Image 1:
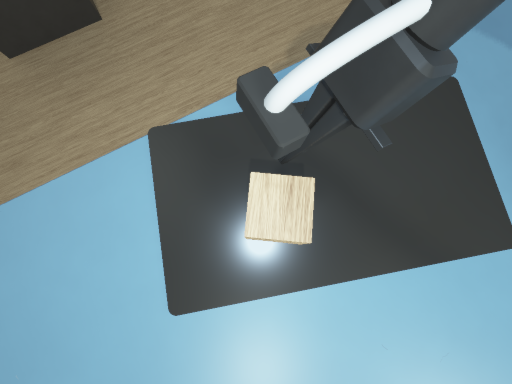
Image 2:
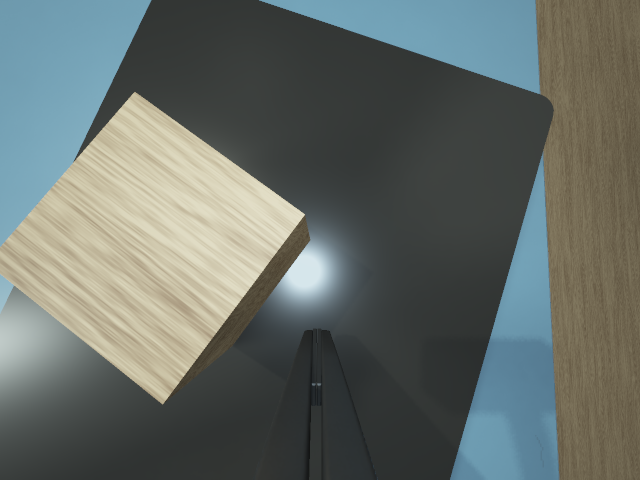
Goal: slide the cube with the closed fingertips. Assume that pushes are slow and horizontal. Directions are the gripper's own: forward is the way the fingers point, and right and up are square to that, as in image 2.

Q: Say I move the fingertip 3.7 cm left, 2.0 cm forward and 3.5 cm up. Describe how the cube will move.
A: It slides, and turns counterclockwise by about 15° (seen from above).
